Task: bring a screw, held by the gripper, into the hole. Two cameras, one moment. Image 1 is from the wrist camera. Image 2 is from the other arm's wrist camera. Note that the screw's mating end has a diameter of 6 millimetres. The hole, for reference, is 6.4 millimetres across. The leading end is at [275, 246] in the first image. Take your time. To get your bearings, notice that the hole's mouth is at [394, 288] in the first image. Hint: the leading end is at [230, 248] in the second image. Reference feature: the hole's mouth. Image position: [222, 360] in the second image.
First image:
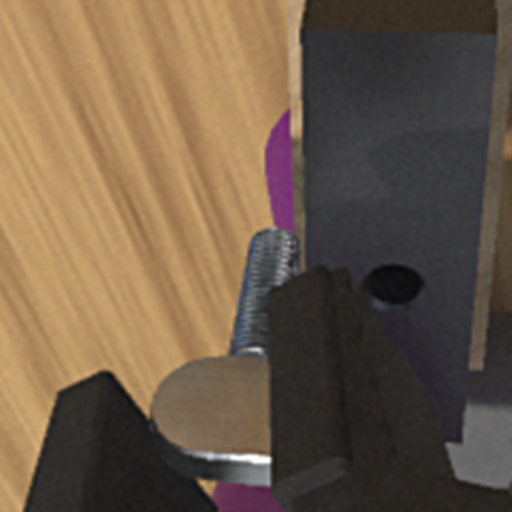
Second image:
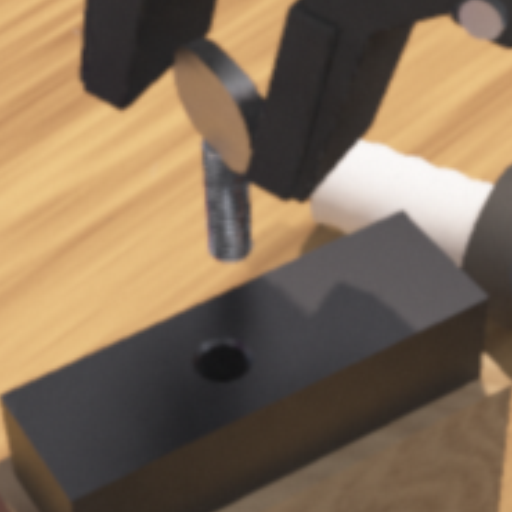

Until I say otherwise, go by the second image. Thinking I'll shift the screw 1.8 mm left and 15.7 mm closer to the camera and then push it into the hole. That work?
Yes. It's already straight, so go ahead.

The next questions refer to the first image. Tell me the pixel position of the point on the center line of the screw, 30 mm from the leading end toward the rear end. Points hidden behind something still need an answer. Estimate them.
[240, 459]

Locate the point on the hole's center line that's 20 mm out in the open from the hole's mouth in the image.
[387, 419]

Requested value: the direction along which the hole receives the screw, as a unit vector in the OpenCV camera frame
[0.12, -0.63, 0.77]

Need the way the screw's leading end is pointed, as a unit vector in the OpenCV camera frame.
[0.12, -0.63, 0.77]

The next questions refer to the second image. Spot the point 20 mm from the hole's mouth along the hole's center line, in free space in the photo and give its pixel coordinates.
[216, 248]

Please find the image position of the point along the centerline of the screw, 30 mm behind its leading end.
[221, 71]

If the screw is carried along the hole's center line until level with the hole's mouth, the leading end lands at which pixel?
[231, 269]

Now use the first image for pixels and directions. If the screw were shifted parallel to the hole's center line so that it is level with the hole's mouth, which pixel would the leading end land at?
[279, 223]
